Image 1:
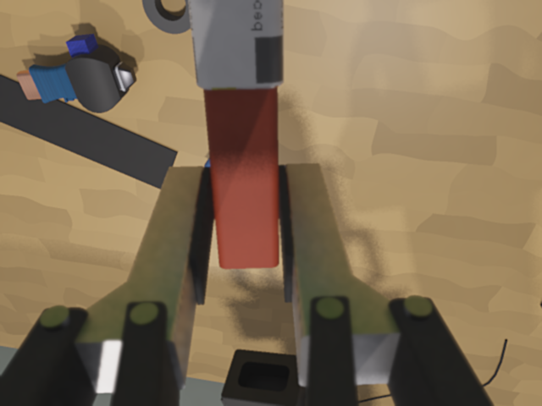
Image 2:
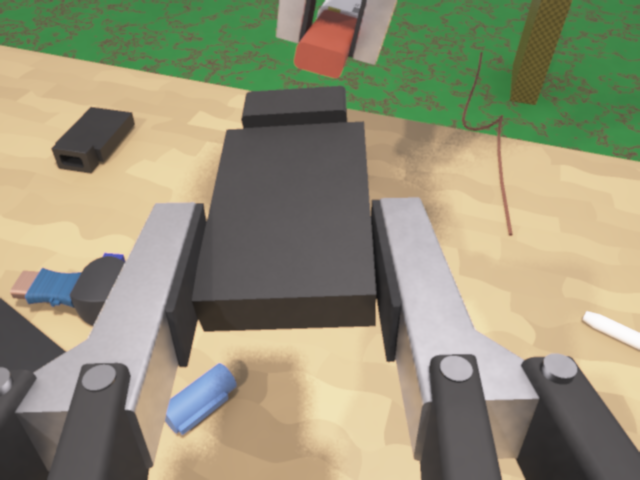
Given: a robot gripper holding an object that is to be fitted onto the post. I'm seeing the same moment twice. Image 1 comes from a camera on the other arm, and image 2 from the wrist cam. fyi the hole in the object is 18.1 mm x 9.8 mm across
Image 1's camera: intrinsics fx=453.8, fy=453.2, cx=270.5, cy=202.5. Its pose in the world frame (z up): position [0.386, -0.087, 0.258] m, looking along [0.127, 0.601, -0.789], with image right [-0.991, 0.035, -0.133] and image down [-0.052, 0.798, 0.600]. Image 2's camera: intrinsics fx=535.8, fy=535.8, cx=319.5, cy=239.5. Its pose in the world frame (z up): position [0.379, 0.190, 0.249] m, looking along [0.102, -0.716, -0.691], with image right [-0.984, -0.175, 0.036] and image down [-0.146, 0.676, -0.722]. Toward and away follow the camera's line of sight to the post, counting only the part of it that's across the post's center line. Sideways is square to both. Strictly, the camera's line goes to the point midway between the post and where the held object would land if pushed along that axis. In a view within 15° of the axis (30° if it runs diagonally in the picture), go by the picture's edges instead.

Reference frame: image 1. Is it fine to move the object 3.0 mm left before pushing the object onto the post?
Not yet. Tilt the object's rear end 12° left and 11° closer to the camera, pivoting on its leading end. Twist it 16° clockwise, as seen from its rear end. Then make that move, and slide it straight on.
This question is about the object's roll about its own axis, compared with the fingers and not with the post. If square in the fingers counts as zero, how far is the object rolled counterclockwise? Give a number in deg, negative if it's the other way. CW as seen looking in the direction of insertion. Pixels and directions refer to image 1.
4
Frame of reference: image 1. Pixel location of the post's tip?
[249, 258]
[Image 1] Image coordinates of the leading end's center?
[263, 376]
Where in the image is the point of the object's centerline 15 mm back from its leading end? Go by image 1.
[272, 396]
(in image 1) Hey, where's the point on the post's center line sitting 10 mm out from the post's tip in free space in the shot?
[250, 285]
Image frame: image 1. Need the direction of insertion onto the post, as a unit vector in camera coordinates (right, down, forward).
[-0.02, -0.87, -0.49]
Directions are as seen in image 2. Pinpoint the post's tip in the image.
[319, 60]
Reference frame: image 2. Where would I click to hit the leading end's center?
[298, 117]
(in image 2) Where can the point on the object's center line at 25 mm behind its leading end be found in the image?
[294, 176]
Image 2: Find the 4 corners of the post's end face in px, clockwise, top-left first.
[297, 40], [346, 54], [339, 79], [292, 66]
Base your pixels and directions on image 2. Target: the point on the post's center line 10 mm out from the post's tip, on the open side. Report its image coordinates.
[314, 69]
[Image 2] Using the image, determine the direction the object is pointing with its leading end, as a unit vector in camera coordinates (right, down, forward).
[0.01, -0.75, 0.66]
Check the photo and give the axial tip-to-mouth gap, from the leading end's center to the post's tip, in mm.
51.2
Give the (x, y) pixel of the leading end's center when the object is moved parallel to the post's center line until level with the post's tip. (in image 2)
[327, 63]
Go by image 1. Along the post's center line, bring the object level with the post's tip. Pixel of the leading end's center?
[259, 258]
